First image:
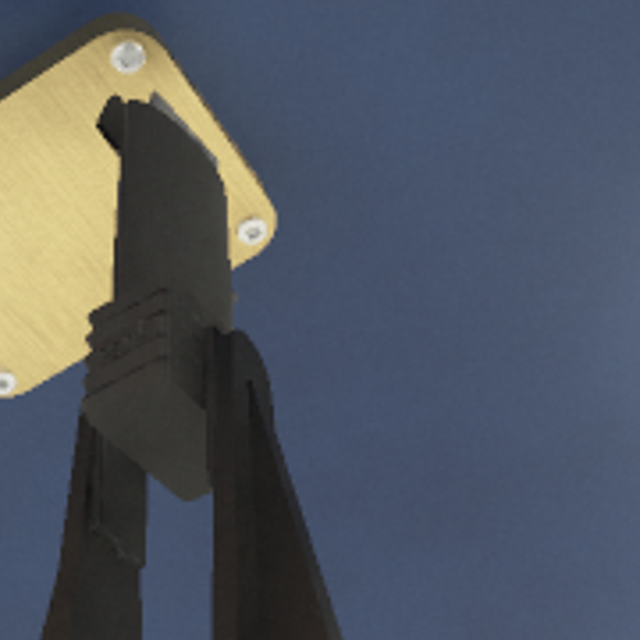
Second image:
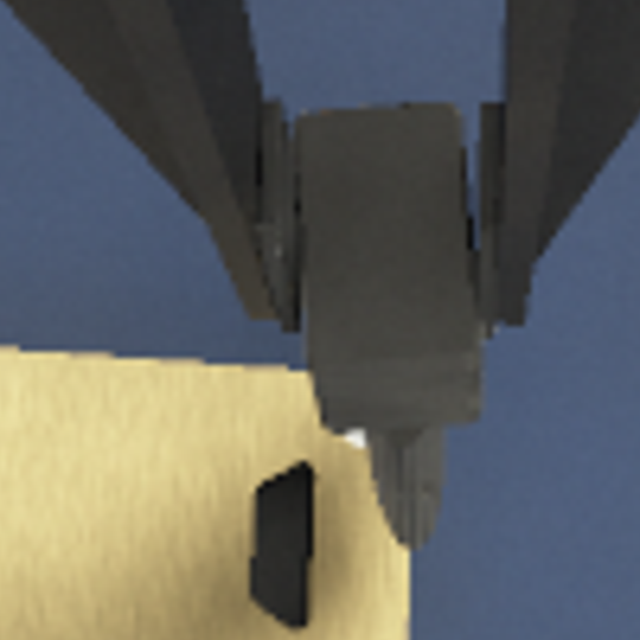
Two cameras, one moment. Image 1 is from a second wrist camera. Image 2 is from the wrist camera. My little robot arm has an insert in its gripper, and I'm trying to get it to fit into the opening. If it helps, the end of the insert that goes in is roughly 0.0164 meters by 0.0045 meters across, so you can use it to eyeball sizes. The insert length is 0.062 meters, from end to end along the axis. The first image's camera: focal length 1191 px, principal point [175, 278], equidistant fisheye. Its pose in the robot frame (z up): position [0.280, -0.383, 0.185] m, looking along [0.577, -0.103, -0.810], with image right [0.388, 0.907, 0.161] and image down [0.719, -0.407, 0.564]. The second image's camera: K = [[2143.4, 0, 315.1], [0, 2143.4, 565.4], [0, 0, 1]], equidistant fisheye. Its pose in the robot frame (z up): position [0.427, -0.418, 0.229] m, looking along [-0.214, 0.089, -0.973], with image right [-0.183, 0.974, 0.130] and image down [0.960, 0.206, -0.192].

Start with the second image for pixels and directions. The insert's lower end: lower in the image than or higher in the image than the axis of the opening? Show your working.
Tip at [406, 445], opening at [282, 544]
Gap along the axis ≈ 18.5 mm
Pushed straight in, it lands at [376, 488]
Its miss has a component of 59.4 px toward the top of the picture
Scale that way ≈ 9.17 px/mm
Offset = 59.4 / 9.17 = 6.5 mm
Final answer: higher
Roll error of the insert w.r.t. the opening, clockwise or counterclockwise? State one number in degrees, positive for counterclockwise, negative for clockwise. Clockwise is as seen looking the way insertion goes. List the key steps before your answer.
Across its tip, its midline runs from [384, 447] to [427, 444]
Matched to the opening, that would run from [384, 445] to [427, 446]
So it's rolled about 6° counterclockwise
Final answer: 6
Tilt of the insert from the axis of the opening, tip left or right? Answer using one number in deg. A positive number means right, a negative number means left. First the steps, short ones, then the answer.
Tip at [406, 445]
50 mm back along its center line: [390, 285]
If it were straight, that would be at [517, 286]
The difference has a component of 124.7 px left
At about 12.84 px/mm, that's 124.7 / 12.84 = 9.7 mm
Its back end leans asin(9.7 / 50) = 11° that way, so its tip points right
Final answer: 11
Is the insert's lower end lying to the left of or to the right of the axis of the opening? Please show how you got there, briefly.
Tip at [406, 445], opening at [282, 544]
Gap along the axis ≈ 18.5 mm
Pushed straight in, it lands at [376, 488]
Its miss has a component of 94.8 px right
Scale that way ≈ 9.3 px/mm
Offset = 94.8 / 9.3 = 10.2 mm
Final answer: right
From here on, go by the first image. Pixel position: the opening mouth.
[130, 141]
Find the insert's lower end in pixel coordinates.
[176, 131]
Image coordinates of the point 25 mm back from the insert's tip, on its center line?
[176, 234]
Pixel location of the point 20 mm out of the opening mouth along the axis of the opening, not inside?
[146, 201]
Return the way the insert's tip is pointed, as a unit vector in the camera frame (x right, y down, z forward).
[0.00, -0.66, 0.75]
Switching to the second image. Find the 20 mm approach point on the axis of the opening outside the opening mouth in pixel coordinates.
[305, 503]
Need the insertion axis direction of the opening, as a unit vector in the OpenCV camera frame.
[-0.13, 0.19, 0.97]
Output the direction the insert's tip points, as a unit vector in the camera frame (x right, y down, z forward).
[0.07, 0.19, 0.98]
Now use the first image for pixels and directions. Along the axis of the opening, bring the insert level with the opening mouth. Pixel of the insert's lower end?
[158, 80]
